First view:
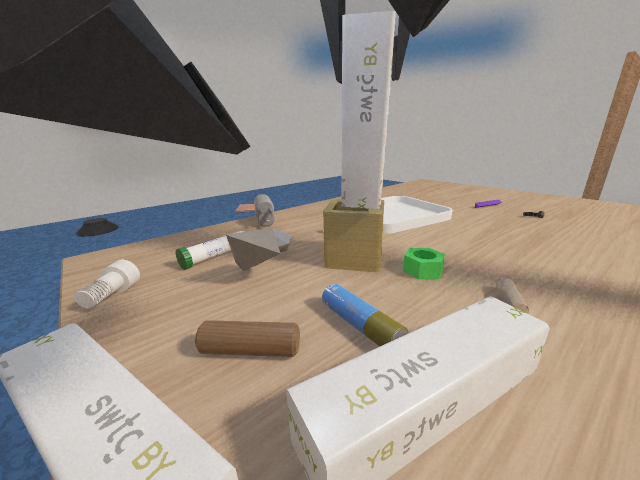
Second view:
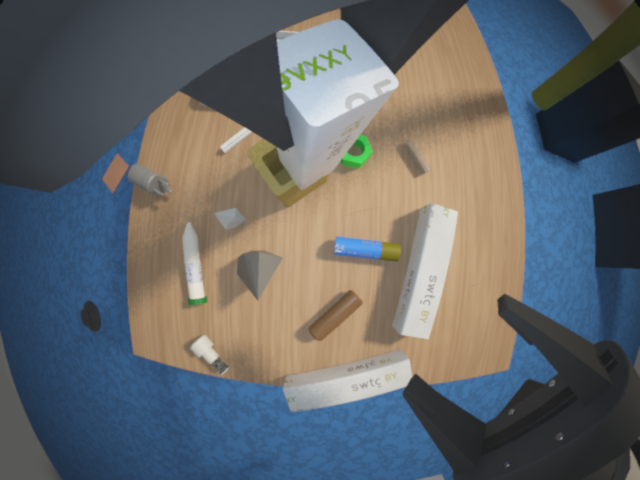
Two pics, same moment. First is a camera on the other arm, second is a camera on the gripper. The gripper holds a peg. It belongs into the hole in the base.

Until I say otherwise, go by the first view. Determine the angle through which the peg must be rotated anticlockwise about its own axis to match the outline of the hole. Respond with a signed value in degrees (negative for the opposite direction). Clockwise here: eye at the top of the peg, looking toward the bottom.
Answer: +1
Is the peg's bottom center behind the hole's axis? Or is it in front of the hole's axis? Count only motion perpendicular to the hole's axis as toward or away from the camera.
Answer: in front
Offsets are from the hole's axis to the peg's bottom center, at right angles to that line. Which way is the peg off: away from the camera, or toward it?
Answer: toward
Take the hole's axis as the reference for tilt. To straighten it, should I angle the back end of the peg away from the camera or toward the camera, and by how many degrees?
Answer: Away from the camera, 9 degrees
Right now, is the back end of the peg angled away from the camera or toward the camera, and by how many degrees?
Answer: Toward the camera, 9 degrees
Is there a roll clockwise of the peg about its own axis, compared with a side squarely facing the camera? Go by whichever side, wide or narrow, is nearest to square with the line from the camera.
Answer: yes
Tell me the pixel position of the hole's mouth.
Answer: (351, 206)
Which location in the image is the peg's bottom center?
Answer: (362, 200)
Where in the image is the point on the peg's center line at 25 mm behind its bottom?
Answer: (363, 172)
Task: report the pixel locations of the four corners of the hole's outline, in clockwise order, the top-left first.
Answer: (337, 201), (370, 202), (368, 211), (331, 210)
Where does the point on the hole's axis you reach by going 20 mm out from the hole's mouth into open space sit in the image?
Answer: (352, 185)
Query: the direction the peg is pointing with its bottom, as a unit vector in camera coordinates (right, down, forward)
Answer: [0.03, 0.86, 0.51]
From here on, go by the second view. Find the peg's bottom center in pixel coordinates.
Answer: (306, 163)
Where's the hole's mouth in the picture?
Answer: (286, 160)
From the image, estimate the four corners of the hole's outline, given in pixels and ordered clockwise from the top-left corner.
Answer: (260, 157), (292, 136), (314, 164), (281, 187)
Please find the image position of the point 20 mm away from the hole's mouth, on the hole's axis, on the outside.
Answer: (283, 151)
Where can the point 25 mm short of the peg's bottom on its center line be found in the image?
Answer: (308, 154)
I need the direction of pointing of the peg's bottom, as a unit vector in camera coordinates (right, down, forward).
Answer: [-0.10, -0.08, 0.99]
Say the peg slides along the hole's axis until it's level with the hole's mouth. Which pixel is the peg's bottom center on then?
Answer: (307, 167)
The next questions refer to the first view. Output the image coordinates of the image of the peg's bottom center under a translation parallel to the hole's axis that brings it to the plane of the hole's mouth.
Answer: (361, 210)
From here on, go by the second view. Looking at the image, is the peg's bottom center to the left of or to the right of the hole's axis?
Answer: right
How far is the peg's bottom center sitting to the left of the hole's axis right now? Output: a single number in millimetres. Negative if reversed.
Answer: -14.9
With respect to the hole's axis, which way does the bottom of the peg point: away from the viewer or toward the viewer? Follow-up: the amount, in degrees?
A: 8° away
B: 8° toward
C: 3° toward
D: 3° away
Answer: A
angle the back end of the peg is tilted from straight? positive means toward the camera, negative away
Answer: +8°
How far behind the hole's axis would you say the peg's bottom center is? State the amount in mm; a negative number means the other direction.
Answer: -10.7
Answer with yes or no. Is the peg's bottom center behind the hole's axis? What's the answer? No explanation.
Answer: no
